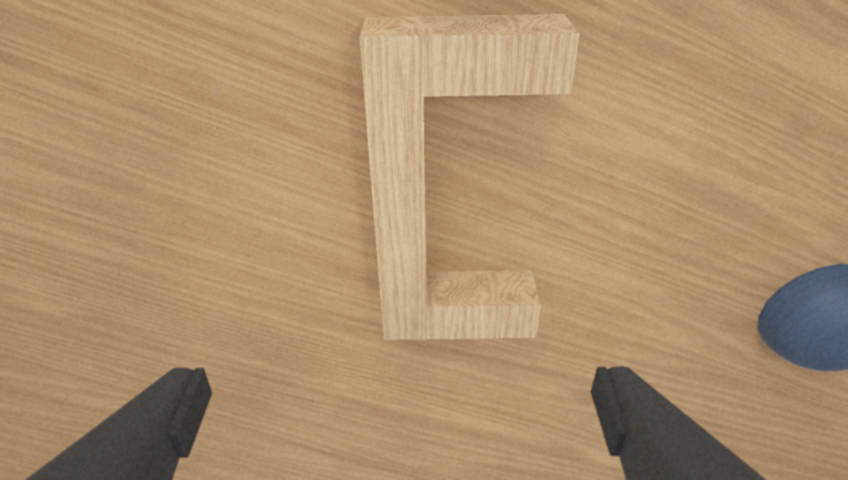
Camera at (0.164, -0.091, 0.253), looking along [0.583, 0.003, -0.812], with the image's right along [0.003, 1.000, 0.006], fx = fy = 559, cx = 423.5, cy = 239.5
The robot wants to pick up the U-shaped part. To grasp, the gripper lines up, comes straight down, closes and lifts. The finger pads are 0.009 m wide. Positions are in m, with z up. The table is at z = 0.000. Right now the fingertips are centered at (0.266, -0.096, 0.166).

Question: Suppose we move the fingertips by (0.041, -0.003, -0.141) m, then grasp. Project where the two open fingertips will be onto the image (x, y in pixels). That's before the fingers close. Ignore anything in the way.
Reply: (312, 204) and (497, 203)

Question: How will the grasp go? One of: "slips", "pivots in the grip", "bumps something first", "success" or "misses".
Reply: success

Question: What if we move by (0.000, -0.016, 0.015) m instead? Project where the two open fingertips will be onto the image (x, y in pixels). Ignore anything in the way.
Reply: (109, 436) and (533, 435)

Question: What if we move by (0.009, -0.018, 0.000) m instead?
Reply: (142, 404) and (512, 402)
